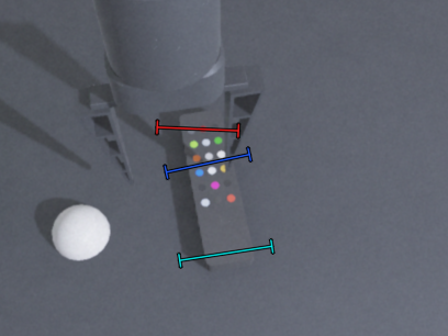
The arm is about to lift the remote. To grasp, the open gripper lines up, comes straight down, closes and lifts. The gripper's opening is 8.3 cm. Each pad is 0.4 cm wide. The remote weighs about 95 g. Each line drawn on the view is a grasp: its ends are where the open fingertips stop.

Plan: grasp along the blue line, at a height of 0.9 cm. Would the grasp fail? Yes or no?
No
